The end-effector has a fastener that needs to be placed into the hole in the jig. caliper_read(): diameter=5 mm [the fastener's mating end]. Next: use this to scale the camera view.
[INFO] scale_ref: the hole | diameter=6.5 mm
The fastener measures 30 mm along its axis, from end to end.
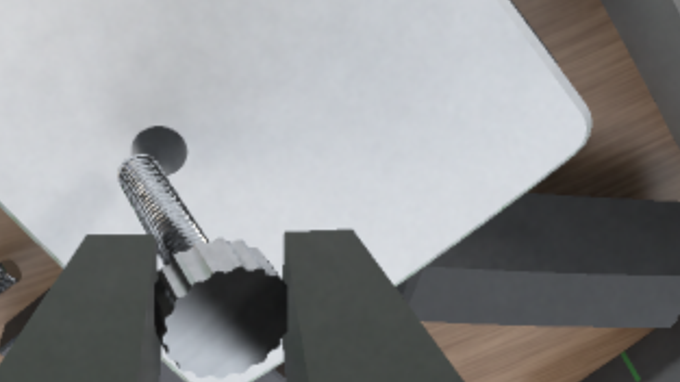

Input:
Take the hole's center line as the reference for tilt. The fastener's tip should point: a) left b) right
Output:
b
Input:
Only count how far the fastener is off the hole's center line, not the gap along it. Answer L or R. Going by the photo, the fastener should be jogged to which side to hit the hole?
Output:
R
